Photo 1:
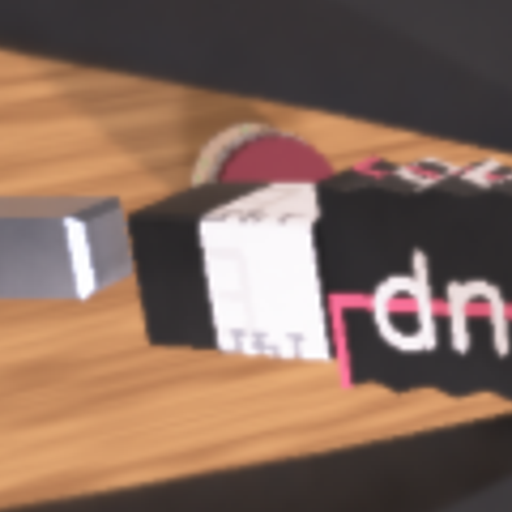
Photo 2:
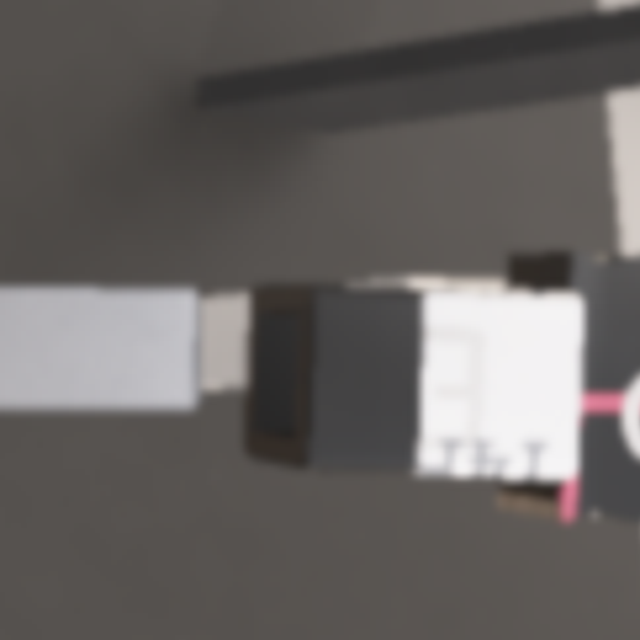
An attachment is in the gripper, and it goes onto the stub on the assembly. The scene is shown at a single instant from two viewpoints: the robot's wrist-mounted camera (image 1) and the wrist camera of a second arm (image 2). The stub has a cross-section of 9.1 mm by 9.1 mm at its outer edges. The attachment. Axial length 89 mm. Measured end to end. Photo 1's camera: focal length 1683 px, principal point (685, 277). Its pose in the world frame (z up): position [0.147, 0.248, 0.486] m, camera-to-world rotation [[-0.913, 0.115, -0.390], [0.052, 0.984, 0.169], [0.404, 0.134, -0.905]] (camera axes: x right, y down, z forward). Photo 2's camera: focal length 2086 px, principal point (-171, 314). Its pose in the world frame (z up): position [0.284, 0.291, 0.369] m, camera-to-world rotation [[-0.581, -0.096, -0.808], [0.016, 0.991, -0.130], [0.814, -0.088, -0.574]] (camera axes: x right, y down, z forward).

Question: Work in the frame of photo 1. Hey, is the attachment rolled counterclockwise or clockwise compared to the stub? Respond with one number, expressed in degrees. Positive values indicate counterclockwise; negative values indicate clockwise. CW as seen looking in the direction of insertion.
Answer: 1

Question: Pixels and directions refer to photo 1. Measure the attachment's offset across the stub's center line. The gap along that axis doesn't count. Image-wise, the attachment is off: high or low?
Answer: Low

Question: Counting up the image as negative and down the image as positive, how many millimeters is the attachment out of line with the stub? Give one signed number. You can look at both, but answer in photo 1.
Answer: +1.6 mm

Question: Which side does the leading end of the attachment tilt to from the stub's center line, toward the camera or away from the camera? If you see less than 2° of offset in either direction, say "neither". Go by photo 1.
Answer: Away

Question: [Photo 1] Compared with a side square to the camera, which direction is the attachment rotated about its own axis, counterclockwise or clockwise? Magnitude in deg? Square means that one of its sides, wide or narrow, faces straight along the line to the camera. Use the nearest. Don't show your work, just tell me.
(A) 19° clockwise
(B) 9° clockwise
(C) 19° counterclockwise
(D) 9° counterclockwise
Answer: C

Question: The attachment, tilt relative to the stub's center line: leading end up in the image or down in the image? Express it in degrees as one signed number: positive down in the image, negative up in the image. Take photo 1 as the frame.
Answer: -3

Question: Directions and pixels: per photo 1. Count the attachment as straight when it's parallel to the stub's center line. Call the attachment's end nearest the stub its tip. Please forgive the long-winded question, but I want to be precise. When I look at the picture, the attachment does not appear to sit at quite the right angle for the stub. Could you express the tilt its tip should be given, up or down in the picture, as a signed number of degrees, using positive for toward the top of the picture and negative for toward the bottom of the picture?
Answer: -3°

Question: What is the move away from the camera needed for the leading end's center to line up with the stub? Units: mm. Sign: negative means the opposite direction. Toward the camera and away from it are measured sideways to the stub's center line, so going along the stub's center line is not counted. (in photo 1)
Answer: -1.2
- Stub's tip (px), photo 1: (108, 246)
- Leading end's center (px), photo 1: (179, 261)
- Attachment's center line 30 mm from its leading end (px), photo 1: (423, 275)
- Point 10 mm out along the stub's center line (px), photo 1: (187, 246)
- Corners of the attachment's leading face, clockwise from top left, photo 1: (122, 214), (210, 178), (230, 303), (146, 348)
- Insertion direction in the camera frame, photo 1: [-0.95, 0.00, 0.31]
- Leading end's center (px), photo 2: (275, 373)
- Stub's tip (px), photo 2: (184, 349)
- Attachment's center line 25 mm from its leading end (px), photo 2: (563, 384)
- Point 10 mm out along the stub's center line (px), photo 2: (300, 350)
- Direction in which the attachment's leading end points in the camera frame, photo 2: [-0.99, -0.04, -0.15]
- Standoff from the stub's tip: 8.1 mm
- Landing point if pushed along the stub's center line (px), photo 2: (181, 373)
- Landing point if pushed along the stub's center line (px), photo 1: (115, 261)

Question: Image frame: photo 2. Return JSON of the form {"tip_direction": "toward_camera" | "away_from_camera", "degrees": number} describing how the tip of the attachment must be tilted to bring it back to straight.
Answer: {"tip_direction": "toward_camera", "degrees": 4}

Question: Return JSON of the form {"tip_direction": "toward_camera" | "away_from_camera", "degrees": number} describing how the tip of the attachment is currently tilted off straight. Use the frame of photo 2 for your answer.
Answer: {"tip_direction": "away_from_camera", "degrees": 4}

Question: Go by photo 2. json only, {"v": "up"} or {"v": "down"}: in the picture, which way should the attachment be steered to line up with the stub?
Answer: {"v": "up"}
